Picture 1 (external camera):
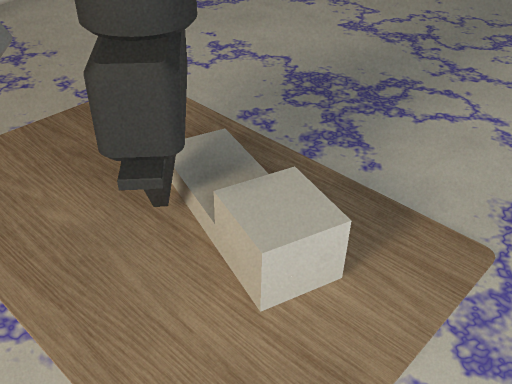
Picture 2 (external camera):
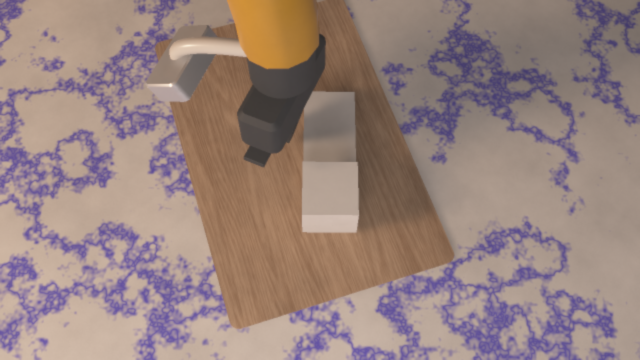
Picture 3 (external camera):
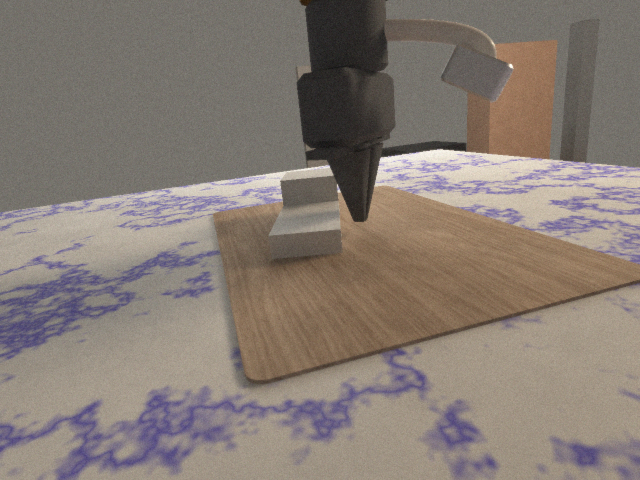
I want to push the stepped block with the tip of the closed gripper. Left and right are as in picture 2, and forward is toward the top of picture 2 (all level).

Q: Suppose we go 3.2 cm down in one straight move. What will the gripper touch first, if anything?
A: The table
